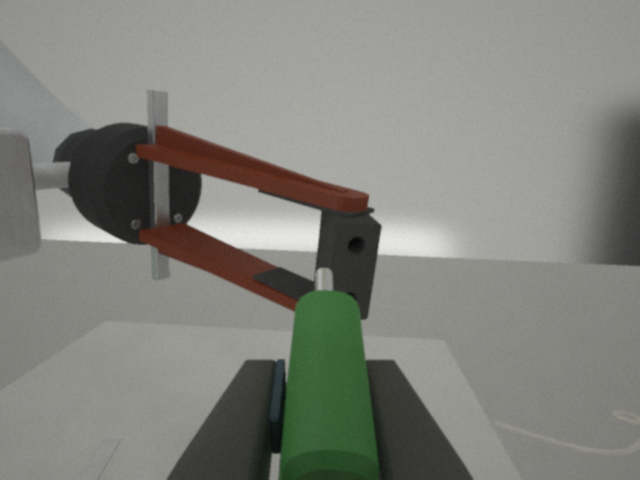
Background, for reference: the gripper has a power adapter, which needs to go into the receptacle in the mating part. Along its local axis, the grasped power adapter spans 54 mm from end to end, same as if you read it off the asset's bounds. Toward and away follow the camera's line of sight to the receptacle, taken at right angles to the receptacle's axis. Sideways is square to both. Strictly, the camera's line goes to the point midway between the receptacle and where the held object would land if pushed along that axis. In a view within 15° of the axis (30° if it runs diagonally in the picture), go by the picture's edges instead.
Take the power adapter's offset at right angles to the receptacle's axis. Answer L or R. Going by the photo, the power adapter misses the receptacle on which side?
L
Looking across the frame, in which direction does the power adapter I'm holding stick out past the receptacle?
To the left.
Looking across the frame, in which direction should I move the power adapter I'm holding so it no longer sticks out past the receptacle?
To the right.
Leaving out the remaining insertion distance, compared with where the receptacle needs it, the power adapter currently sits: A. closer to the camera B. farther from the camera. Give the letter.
A
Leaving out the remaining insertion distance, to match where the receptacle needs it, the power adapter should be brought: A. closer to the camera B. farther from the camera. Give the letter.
B
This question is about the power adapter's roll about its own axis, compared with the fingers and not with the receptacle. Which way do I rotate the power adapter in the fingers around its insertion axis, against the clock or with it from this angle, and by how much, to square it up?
Against the clock, 7°
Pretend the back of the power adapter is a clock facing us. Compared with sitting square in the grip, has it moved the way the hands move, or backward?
It has moved the way the hands move, 7°.
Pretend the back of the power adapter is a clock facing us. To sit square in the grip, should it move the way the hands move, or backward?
It should move backward, 7°.
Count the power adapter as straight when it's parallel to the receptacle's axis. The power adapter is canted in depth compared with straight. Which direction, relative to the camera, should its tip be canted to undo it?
Away from the camera
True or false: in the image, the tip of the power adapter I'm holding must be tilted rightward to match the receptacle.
False
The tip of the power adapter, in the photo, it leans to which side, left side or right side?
right
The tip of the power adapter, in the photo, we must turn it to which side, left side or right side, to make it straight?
left
